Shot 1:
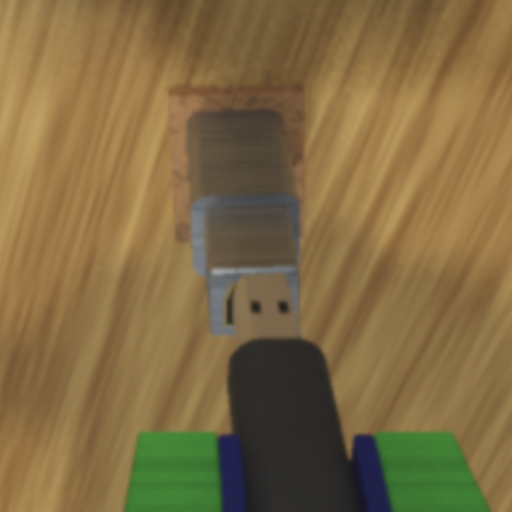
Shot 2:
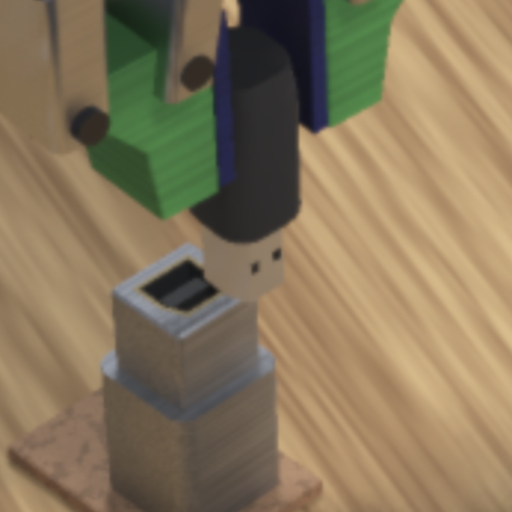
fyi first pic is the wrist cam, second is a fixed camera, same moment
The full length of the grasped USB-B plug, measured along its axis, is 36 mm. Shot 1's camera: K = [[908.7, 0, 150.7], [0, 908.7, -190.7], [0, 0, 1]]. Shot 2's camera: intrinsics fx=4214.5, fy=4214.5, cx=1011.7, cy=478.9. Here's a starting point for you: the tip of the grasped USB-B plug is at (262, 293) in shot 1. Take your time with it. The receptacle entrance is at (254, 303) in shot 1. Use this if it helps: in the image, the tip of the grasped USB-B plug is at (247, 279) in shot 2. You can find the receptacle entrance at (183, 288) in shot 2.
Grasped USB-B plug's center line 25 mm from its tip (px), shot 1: (293, 478)
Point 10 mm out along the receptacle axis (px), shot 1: (262, 364)
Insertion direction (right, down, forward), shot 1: [0.00, -0.34, 0.94]
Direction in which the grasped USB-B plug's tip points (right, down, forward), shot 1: [-0.02, -0.31, 0.95]
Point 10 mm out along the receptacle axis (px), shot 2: (180, 228)
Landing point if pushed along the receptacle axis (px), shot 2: (250, 335)
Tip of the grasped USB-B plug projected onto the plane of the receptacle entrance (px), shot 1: (255, 239)

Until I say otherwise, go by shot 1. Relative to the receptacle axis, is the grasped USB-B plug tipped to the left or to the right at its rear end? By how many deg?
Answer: Right, 1°

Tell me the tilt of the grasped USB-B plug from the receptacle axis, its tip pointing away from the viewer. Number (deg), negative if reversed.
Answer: 2

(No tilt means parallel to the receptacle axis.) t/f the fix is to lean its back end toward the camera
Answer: false

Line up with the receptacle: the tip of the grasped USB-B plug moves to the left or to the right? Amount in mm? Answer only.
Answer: Left, 1 mm

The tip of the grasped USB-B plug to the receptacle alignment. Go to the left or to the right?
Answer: Left

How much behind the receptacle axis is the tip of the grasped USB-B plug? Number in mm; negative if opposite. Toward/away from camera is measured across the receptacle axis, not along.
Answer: -12

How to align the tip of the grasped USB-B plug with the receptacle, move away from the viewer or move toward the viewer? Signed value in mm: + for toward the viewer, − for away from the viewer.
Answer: -12

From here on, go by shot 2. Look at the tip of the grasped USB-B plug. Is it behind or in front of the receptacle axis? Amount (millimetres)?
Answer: In front, 10 mm

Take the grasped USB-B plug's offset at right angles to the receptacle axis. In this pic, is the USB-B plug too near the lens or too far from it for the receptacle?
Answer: Too near
